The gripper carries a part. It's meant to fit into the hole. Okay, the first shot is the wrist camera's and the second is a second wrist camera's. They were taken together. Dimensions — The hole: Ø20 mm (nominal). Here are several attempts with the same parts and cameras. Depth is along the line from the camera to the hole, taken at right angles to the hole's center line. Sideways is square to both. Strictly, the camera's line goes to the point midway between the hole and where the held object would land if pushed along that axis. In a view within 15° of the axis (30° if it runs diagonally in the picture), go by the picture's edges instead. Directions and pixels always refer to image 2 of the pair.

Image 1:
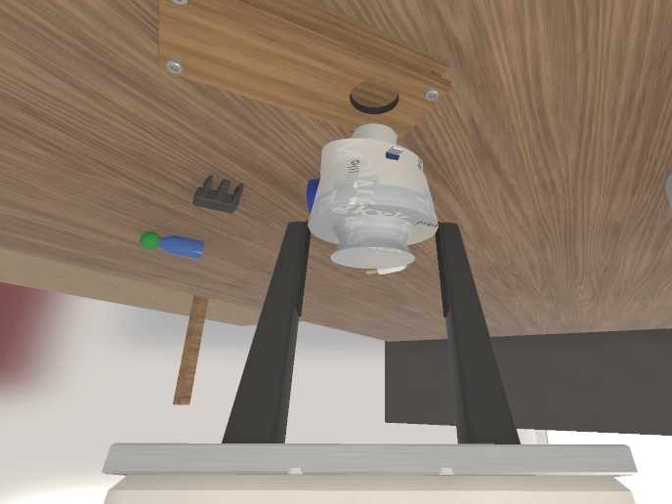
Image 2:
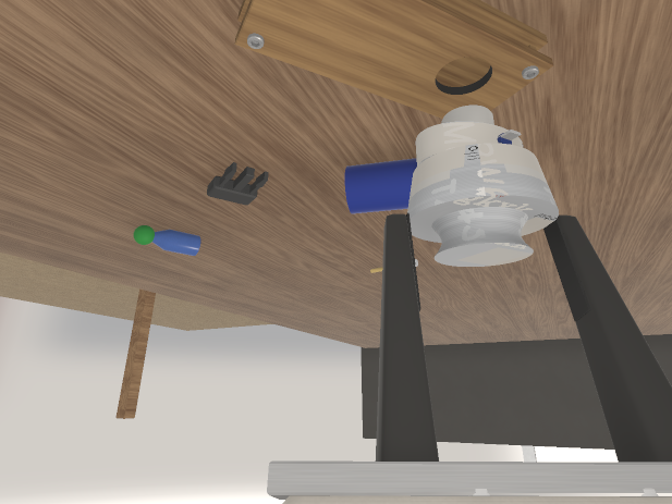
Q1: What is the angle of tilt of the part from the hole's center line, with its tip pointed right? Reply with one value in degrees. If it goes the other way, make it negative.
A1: 1
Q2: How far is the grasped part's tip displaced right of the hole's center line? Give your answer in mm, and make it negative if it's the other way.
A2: -0.9
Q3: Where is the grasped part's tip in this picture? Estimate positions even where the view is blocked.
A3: [466, 118]
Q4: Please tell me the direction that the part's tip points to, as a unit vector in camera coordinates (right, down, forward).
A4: [0.01, -0.94, 0.35]

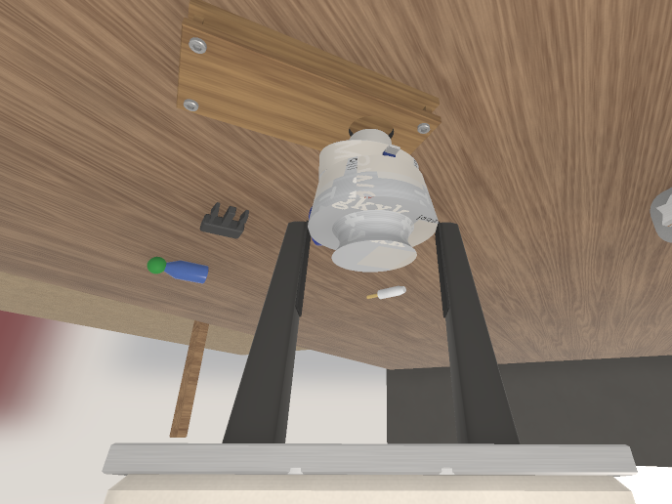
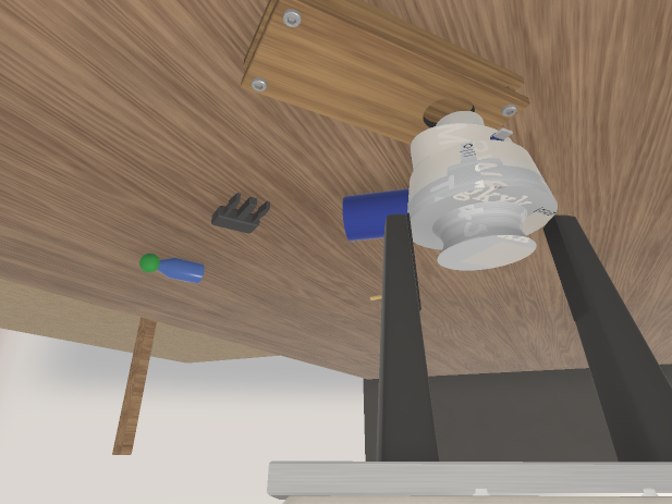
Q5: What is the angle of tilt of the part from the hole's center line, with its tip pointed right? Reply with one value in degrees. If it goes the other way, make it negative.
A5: -2
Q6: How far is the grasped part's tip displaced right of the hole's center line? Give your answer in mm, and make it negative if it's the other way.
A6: 2.7
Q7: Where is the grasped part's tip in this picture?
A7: [457, 126]
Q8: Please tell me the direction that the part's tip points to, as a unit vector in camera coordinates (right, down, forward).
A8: [-0.04, -0.89, 0.45]

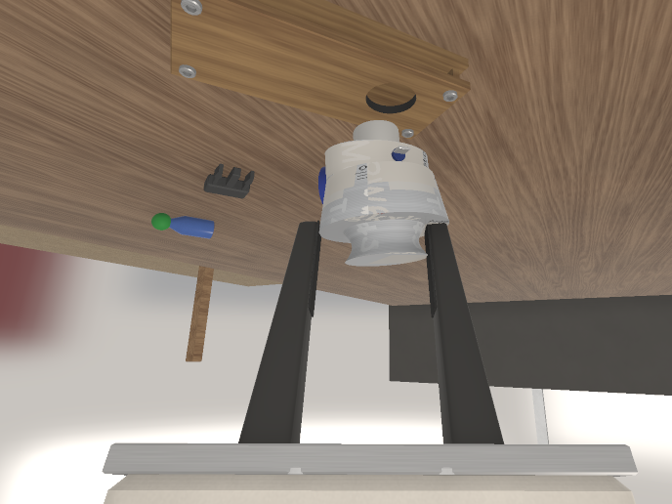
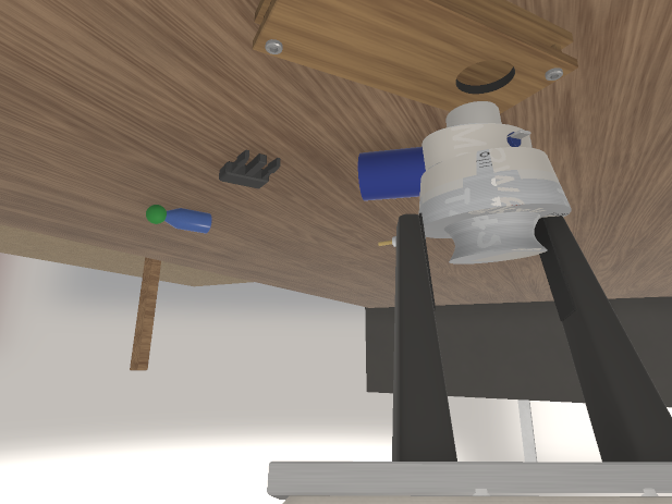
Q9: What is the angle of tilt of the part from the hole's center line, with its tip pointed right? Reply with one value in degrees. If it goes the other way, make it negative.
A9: -3
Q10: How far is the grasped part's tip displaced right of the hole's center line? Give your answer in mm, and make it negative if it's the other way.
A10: -5.6
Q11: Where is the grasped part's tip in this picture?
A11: [471, 113]
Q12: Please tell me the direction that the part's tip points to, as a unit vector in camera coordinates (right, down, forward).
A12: [-0.08, -0.97, 0.25]

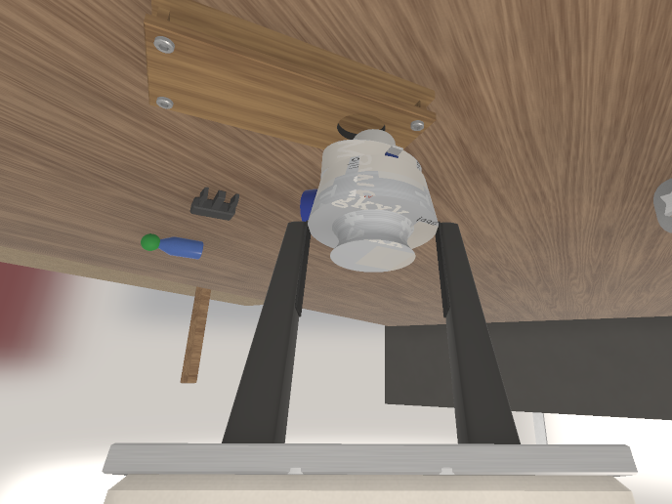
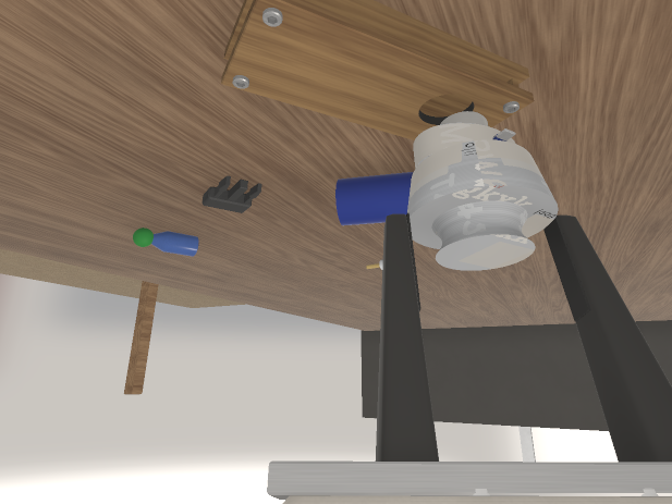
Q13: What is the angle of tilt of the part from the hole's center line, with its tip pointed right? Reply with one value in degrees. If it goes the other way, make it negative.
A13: -2
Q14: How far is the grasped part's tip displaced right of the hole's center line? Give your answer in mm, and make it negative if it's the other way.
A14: 5.0
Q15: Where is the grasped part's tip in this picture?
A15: [462, 126]
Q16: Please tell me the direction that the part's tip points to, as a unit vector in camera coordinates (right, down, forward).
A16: [0.00, -0.89, 0.46]

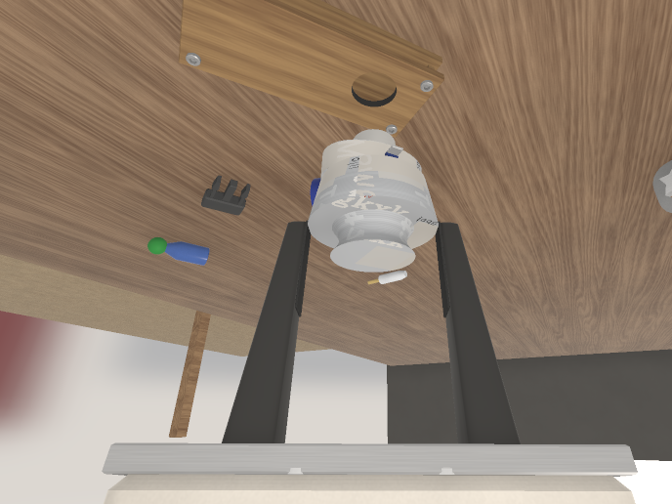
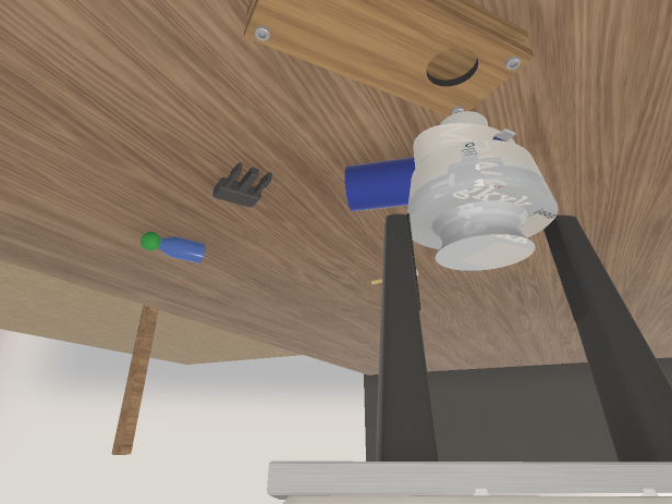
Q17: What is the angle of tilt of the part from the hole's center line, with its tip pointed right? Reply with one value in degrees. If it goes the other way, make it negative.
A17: 0
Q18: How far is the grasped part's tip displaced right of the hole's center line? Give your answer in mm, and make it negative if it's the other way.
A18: 0.0
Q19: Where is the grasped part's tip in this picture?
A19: [462, 126]
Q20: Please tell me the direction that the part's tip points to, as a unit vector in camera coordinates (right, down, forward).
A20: [0.00, -0.89, 0.46]
